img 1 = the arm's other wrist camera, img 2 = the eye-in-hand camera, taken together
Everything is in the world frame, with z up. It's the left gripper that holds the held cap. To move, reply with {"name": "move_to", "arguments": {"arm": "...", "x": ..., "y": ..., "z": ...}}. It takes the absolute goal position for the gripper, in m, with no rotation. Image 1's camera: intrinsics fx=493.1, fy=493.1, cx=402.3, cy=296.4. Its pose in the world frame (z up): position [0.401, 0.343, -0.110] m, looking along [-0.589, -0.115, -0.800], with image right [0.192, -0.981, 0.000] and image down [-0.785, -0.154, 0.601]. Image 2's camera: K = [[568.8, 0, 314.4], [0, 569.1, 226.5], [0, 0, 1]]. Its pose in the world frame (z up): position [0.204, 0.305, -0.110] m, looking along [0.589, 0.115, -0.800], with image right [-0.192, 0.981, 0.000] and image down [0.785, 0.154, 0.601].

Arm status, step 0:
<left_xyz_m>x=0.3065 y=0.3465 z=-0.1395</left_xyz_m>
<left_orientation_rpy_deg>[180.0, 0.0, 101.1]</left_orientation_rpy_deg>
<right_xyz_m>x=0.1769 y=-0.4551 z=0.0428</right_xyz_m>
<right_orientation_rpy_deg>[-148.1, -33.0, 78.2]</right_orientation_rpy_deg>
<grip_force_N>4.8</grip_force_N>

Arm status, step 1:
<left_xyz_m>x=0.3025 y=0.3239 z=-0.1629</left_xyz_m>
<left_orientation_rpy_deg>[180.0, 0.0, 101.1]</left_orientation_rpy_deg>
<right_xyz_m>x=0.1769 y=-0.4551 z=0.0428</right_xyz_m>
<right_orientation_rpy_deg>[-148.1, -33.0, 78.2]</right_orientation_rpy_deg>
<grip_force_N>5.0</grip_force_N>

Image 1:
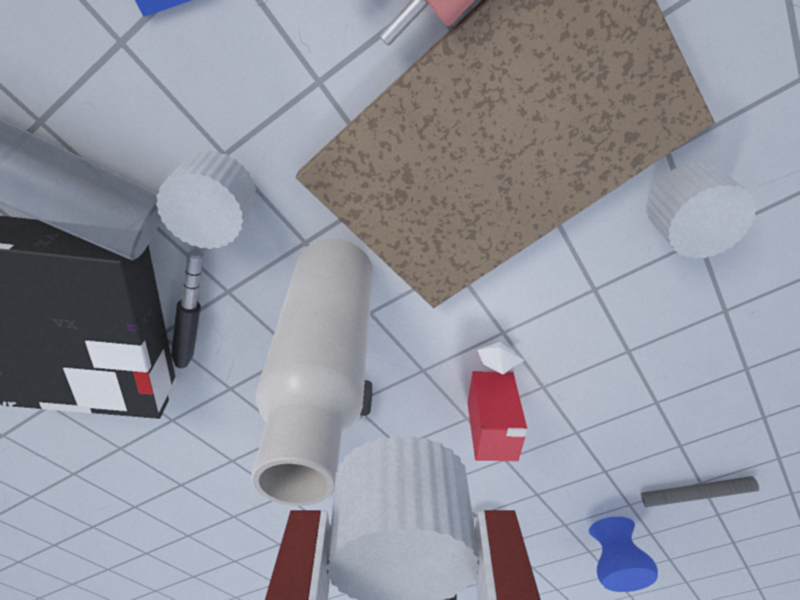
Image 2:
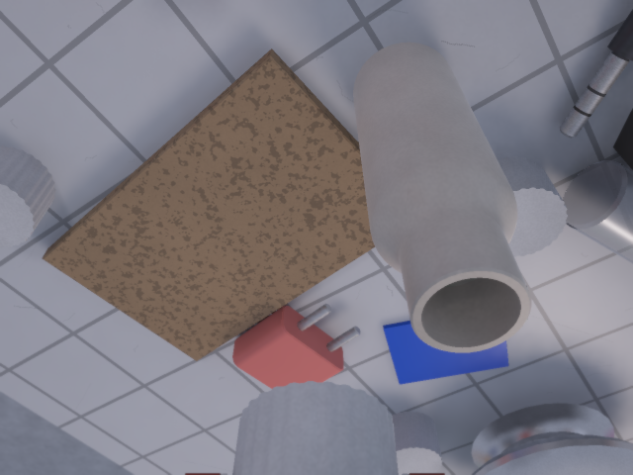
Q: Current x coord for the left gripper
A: 0.3025 m
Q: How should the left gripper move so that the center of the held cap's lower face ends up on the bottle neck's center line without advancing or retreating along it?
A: {"name": "move_to", "arguments": {"arm": "left", "x": 0.2773, "y": 0.3492, "z": -0.1629}}
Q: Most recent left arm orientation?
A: [180.0, 0.0, 101.1]
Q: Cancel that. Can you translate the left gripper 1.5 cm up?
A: {"name": "move_to", "arguments": {"arm": "left", "x": 0.3025, "y": 0.3239, "z": -0.1479}}
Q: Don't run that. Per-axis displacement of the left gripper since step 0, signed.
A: x=-0.0040 y=-0.0226 z=-0.0234
